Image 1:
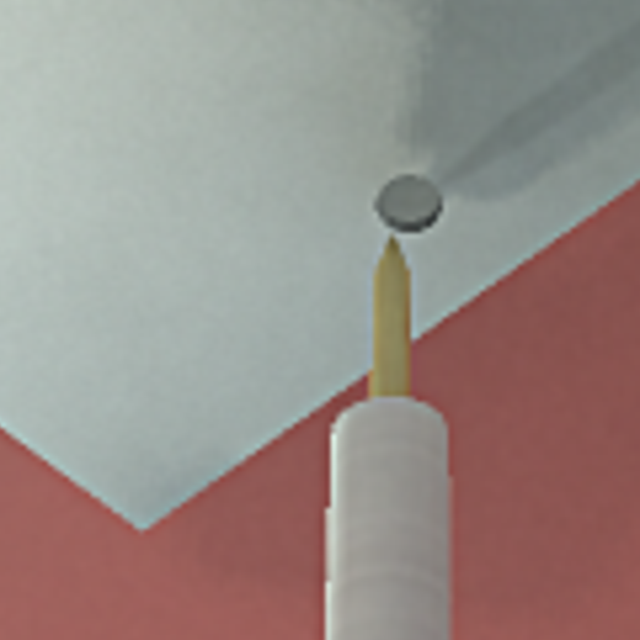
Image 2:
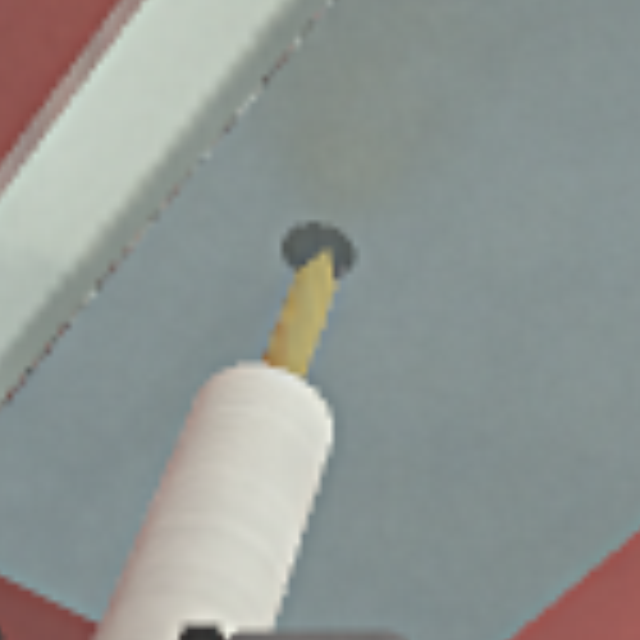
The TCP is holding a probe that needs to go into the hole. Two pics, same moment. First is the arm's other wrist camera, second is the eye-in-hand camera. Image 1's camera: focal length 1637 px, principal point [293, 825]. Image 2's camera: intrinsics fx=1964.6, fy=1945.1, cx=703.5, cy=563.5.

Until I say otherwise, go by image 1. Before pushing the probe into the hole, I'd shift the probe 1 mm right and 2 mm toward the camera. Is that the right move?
No. Tilt the probe's back end 7° toward the camera, pivoting on its tip. Then make that move, and guide it straight in.
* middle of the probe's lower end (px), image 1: [392, 236]
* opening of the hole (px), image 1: [409, 204]
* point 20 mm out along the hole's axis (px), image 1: [405, 339]
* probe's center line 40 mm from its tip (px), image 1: [388, 576]
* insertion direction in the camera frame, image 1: [0.06, -0.81, 0.58]
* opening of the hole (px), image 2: [318, 252]
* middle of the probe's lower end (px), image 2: [326, 253]
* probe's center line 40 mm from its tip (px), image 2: [216, 549]
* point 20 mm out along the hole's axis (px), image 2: [281, 406]
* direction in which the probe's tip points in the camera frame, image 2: [0.03, -0.62, 0.78]
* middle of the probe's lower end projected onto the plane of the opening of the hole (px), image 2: [330, 234]
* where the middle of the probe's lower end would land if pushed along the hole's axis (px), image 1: [393, 220]

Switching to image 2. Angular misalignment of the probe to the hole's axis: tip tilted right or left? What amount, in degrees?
right, 4°

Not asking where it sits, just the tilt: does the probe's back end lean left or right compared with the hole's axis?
left

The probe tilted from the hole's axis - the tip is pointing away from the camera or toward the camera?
away

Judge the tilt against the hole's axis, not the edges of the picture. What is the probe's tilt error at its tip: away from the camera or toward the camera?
The tip is off by 6° away from the camera.
